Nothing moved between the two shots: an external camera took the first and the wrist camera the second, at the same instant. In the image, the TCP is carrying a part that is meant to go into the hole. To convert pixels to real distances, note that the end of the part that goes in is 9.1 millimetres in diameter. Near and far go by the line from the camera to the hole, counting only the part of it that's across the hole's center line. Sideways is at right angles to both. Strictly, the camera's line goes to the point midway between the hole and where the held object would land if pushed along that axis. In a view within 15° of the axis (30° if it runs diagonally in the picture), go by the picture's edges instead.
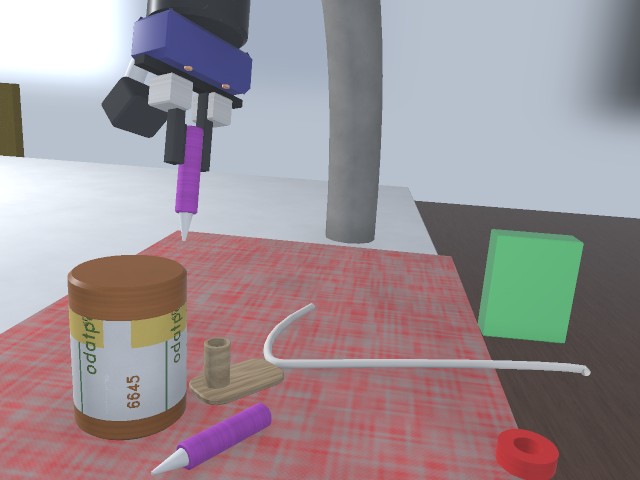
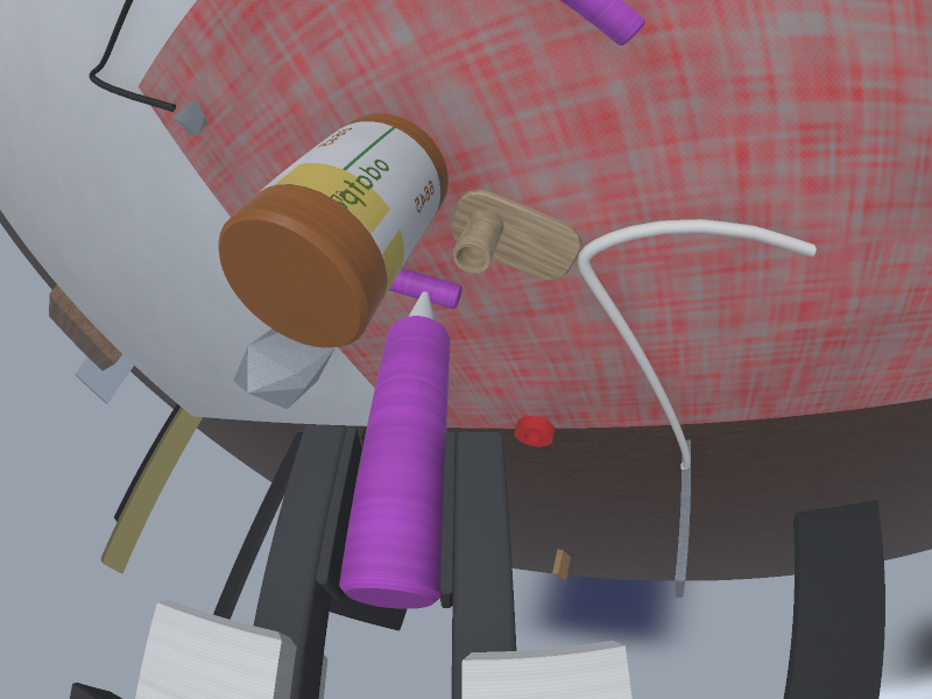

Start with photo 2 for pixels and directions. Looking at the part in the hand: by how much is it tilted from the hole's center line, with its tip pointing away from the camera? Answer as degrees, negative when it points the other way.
15
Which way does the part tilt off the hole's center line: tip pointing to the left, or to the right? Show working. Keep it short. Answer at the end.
Tip at (425,294)
50 mm back along its center line: (403,462)
If it were straight, that would be at (340,471)
The difference has a component of 53.2 px to the right
At about 5.59 px/mm, that's 53.2 / 5.59 = 9.5 mm
Its tail end leans asin(9.5 / 50) = 11° that way, so its tip points to the left
Answer: Left
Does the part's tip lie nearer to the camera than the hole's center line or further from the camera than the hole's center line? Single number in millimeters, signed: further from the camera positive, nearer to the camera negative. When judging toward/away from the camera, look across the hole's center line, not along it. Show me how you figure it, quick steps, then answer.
Photo 2: tip at (425,294), hole at (470,258)
Photo 1: tip at (183,241), hole at (217,342)
Let g be the gap along the axis, d the offset away from photo 2's camera, and s the offset to the right in photo 2
s ≈ -8.4 mm
In photo 2 it looks 13.1 mm out along the axis: 0.65 g + 0.76 d + 0.03 s = 13.1
In photo 1 it looks 63.9 mm out along the axis: 0.91 g - 0.38 d + 0.19 s = 63.9
Solving: g = 58.4 mm, d = -32.4 mm
Answer: -32.4
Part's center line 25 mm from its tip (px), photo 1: (186,202)
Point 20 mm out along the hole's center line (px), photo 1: (218,312)
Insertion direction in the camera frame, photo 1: [-0.07, 0.97, 0.25]
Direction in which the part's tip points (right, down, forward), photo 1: [-0.06, 1.00, -0.08]
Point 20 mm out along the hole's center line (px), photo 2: (457,289)
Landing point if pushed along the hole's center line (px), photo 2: (480,188)
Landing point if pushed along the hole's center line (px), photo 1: (183,326)
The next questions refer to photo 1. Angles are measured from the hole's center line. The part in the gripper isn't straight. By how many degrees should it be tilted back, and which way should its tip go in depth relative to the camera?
18°, tip away from the camera
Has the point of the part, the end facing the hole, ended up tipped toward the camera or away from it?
Toward the camera
